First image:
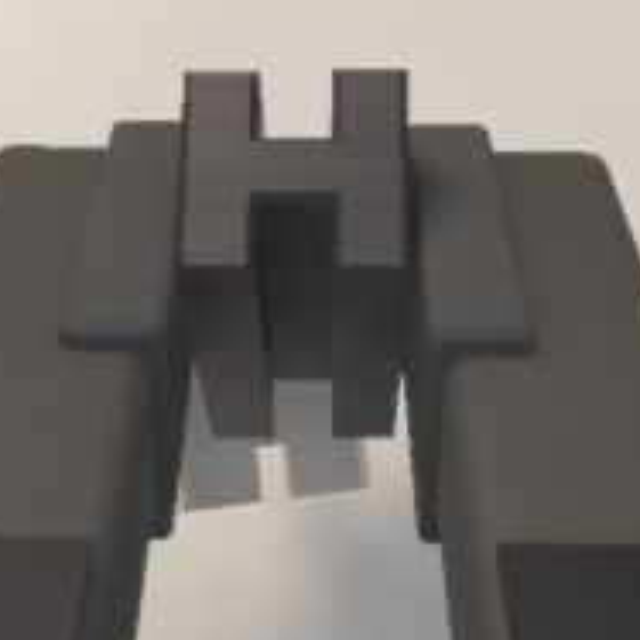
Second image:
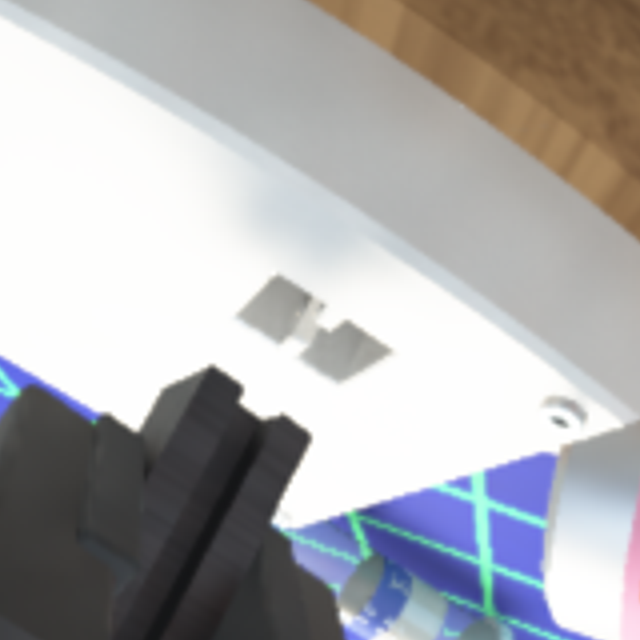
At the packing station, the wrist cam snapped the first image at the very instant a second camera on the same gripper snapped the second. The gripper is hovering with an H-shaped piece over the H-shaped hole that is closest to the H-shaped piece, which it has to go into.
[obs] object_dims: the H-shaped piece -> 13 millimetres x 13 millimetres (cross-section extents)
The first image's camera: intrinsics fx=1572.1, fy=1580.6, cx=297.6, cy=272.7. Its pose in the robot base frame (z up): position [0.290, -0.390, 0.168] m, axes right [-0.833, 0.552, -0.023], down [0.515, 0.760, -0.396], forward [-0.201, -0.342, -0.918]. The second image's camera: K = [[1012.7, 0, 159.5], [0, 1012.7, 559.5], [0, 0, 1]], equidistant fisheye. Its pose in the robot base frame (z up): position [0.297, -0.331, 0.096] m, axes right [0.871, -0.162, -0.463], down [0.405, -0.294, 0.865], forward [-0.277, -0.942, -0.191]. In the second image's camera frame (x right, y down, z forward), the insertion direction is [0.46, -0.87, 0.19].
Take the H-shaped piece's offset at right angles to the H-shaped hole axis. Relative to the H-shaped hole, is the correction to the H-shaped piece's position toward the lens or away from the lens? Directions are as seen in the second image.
Away from the lens

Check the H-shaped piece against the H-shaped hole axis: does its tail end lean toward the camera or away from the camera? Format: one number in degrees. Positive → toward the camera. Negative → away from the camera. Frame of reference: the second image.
0.0

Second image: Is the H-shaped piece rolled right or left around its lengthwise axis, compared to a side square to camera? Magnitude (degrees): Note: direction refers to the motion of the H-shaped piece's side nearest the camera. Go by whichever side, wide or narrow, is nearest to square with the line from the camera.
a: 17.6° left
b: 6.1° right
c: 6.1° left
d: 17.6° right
d

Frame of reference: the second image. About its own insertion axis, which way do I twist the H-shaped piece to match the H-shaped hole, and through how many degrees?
Counterclockwise, through 7.8 degrees.

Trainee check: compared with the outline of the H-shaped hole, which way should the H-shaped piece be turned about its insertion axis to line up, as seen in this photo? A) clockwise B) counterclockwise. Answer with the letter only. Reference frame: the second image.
B
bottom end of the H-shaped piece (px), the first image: (304, 355)
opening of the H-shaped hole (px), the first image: (266, 409)
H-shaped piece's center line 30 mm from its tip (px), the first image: (294, 168)
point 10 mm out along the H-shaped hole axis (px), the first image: (261, 366)
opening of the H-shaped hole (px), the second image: (310, 334)
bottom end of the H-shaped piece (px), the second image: (237, 407)
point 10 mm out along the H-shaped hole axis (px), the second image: (270, 410)
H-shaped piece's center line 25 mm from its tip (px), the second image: (123, 620)
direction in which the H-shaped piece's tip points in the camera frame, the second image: [0.46, -0.87, 0.19]
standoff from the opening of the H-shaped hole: 1.16 cm
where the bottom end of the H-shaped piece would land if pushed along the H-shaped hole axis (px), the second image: (285, 318)
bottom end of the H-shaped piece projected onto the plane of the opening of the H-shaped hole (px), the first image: (307, 405)
